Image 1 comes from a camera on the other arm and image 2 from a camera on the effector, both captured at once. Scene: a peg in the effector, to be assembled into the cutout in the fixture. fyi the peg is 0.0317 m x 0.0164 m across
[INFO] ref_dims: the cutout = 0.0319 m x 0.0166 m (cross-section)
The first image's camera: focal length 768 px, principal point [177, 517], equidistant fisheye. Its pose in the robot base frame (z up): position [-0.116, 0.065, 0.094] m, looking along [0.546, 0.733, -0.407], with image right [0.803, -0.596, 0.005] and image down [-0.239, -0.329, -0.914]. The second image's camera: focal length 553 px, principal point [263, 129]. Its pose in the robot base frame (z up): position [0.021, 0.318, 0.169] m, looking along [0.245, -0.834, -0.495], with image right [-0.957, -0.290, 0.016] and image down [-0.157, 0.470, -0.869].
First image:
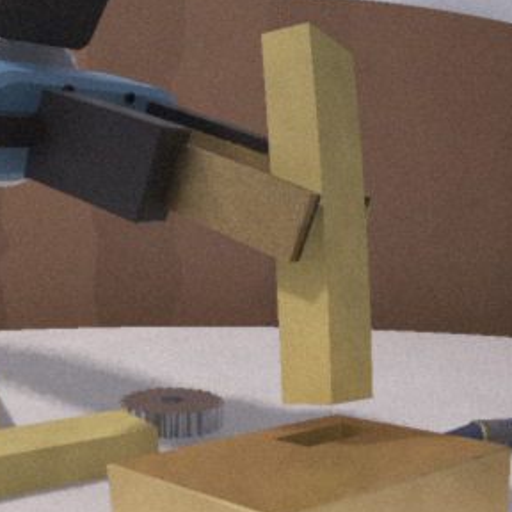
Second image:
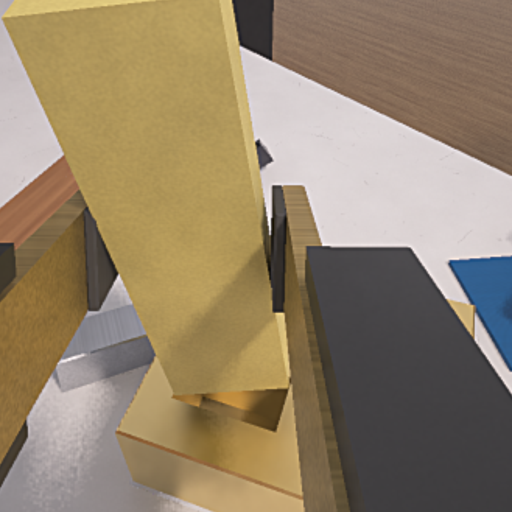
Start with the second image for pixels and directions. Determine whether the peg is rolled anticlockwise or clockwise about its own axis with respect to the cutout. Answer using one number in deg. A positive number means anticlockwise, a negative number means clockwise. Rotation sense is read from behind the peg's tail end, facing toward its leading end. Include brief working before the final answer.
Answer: Across its leading end, its midline runs from [178, 366] to [287, 359]
Matched to the cutout, that would run from [182, 349] to [285, 376]
So it's rolled about 19° anticlockwise
=> 19
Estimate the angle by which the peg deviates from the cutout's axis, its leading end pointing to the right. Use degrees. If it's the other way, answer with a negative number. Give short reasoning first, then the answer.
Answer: Leading end at [232, 362]
50 mm back along its center line: [199, 252]
If it were straight, that would be at [220, 243]
The difference has a component of 21.4 px to the left
At about 4.36 px/mm, that's 21.4 / 4.36 = 4.9 mm
Its tail end leans asin(4.9 / 50) = 6° that way, so its leading end points to the right
=> 6
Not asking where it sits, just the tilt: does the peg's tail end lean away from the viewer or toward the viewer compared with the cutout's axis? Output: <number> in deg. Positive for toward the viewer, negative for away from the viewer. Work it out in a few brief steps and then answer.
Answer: If it were straight, the peg would be seen about 31° from end-on
It's seen about 29° from end-on
Its tail end leans 31 - 29 = 2° toward the viewer, so its leading end points away from the viewer
=> 2
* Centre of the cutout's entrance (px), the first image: [326, 434]
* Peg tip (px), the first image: [329, 401]
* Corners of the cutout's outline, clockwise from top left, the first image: [271, 438], [342, 423], [379, 430], [309, 447]
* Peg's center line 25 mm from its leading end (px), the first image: [326, 320]
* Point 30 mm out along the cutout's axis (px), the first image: [324, 339]
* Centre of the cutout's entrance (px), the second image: [232, 387]
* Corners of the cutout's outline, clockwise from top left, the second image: [194, 348], [292, 377], [275, 432], [171, 398]
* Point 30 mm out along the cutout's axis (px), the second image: [226, 327]
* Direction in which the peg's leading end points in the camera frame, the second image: [0.12, 0.77, 0.63]
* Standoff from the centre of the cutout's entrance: 10.9 mm
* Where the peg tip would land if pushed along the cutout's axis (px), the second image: [234, 383]
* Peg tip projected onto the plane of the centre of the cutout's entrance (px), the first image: [330, 435]
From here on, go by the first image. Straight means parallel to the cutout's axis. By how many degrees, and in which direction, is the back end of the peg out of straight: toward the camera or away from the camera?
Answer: 6°, away from the camera
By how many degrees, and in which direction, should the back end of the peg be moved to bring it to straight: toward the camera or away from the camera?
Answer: 6°, toward the camera
